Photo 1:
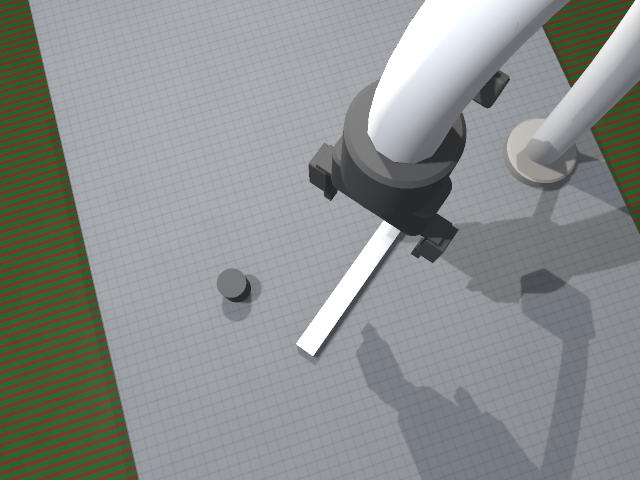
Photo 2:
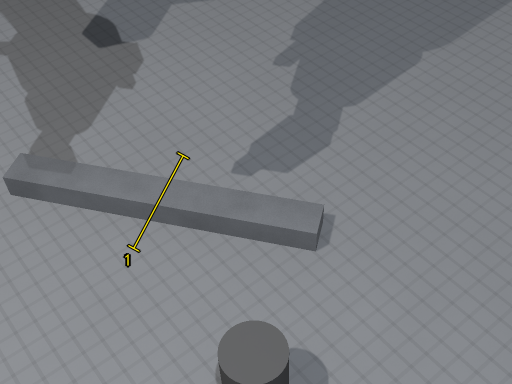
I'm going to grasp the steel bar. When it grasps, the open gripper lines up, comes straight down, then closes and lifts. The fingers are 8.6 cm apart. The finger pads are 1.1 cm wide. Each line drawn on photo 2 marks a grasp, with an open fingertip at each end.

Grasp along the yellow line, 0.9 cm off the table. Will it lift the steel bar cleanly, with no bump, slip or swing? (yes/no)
yes
